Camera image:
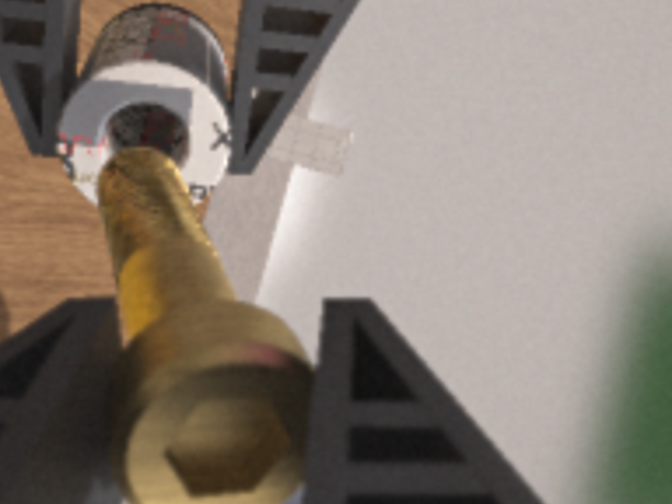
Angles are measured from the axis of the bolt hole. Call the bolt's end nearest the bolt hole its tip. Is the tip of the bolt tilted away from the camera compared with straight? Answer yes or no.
yes

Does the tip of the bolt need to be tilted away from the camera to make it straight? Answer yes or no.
no

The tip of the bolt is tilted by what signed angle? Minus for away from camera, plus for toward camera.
-4°

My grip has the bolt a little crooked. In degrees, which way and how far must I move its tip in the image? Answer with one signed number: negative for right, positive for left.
-10°
